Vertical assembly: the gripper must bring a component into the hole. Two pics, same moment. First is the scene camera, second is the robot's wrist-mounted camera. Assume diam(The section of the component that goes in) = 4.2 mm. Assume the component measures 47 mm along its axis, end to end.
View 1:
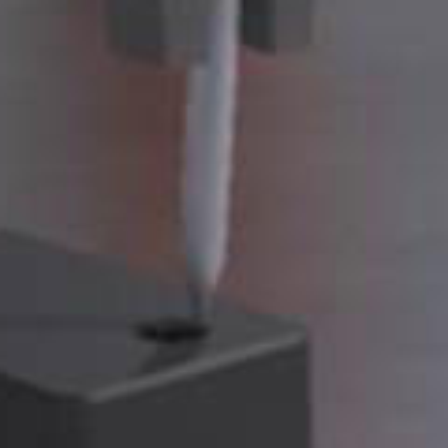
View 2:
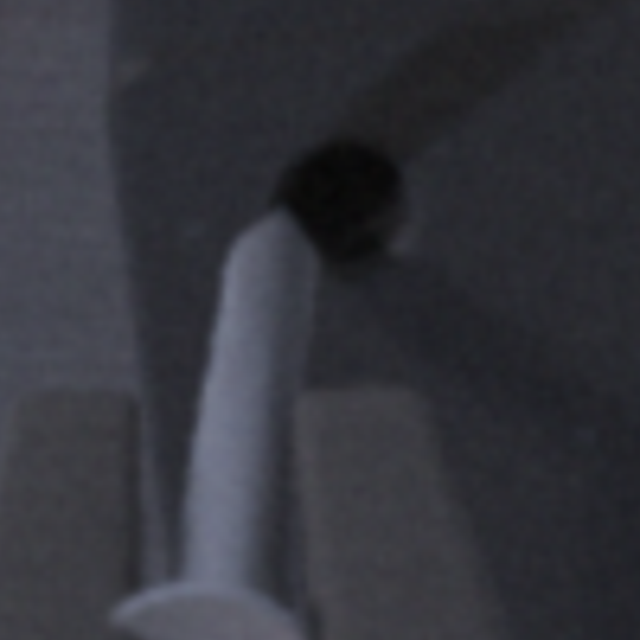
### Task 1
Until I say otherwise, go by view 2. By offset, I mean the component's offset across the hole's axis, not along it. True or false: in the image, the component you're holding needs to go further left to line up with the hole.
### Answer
False
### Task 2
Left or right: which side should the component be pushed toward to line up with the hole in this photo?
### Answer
right
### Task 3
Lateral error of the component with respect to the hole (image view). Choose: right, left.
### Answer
Left
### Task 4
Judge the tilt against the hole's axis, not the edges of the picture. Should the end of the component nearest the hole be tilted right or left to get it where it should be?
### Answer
left
